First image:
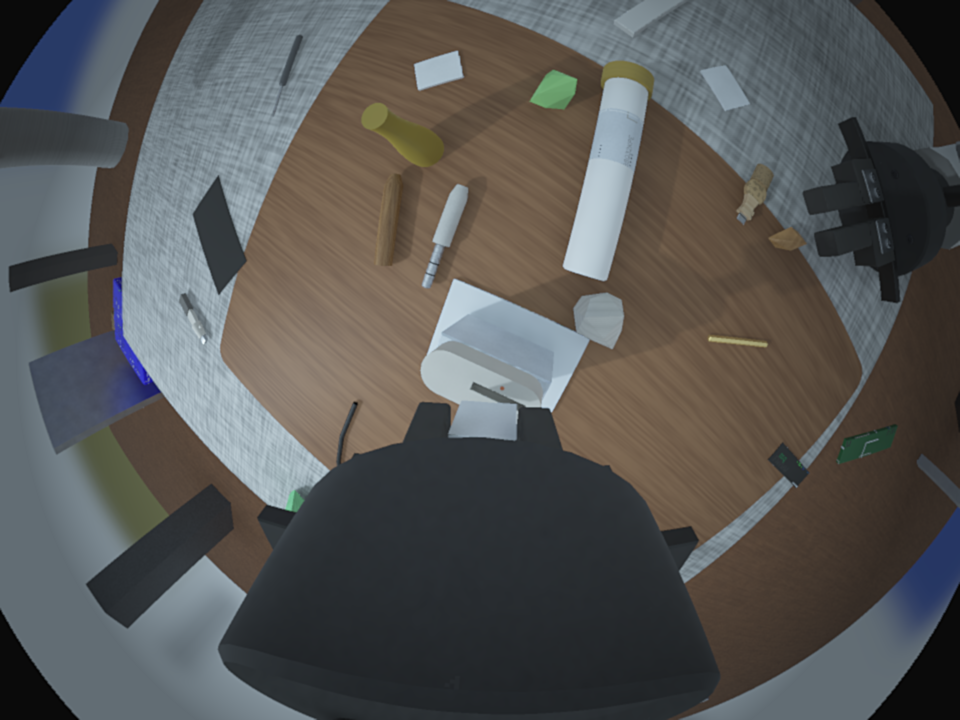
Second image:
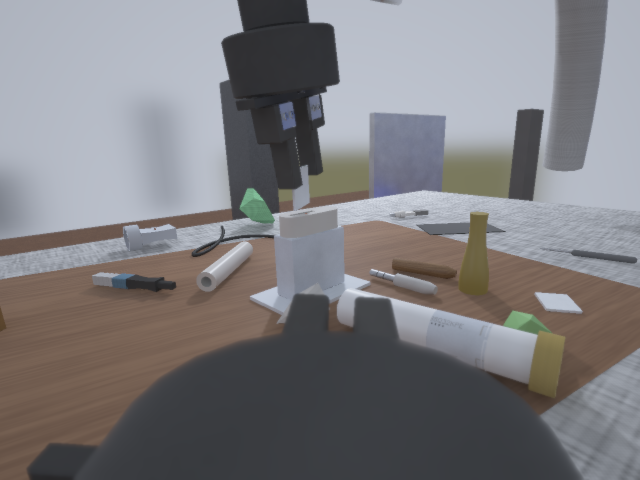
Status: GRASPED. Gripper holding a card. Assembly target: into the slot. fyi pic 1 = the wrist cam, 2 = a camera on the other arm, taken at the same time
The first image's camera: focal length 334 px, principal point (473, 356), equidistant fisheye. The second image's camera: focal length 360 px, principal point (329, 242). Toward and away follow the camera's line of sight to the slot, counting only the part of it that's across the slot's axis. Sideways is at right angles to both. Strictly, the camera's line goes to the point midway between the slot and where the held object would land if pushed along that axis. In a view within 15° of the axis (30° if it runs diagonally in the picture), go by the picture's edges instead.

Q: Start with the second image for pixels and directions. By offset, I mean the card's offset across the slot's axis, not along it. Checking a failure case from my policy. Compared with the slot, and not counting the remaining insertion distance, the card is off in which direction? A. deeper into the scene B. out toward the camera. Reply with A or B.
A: A
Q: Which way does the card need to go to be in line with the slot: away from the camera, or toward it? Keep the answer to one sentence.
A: It needs to go toward the camera.
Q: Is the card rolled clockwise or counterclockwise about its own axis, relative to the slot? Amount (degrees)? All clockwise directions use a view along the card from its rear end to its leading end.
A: Counterclockwise, 20°
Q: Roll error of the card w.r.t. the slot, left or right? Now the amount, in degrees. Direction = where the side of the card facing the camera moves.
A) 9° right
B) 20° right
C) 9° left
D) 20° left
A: B
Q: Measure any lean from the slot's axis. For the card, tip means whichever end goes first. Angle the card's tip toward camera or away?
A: toward
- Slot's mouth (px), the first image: (497, 397)
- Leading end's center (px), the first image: (488, 404)
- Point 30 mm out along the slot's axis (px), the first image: (483, 430)
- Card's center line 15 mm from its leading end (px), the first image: (485, 419)
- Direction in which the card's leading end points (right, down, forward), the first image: [0.12, -0.26, 0.96]
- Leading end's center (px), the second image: (301, 206)
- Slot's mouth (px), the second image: (301, 213)
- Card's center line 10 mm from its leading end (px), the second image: (301, 194)
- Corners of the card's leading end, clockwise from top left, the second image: (293, 210), (307, 202), (309, 202), (295, 211)
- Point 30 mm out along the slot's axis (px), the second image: (300, 176)
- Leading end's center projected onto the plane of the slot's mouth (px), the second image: (302, 212)
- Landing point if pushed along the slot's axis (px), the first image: (490, 399)
